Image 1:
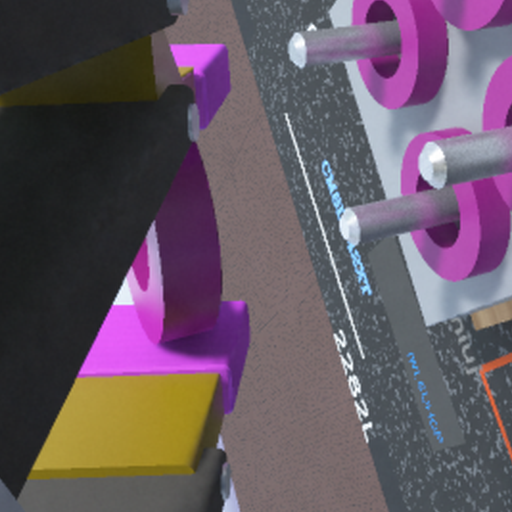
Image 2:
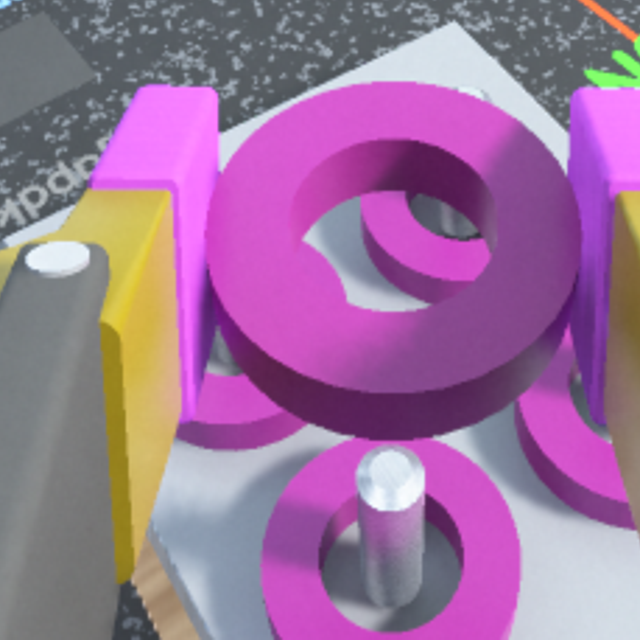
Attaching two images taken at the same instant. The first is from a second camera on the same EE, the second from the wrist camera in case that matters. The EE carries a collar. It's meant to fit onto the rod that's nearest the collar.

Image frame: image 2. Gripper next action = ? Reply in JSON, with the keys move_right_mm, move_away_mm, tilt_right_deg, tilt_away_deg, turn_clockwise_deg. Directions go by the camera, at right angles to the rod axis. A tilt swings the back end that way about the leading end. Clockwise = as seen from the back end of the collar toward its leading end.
{"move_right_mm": -0.5, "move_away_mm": 1.4, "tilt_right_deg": 0, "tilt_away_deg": 0, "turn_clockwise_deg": 0}
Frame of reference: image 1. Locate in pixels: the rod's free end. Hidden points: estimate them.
(425, 166)
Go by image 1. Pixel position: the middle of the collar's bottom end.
(187, 216)
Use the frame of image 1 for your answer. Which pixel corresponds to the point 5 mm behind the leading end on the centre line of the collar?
(156, 222)
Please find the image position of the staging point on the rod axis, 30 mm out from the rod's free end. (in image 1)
(276, 197)
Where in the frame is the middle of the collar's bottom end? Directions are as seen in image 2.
(393, 271)
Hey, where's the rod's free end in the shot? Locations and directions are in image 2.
(390, 470)
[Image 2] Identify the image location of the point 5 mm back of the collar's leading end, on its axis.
(393, 242)
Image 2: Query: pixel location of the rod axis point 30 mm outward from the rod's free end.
(389, 344)
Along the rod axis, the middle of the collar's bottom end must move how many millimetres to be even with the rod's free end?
46.1 mm
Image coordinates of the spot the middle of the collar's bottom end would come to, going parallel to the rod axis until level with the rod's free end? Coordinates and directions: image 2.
(394, 480)
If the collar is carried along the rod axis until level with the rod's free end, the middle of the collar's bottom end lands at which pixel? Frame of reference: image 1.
(429, 166)
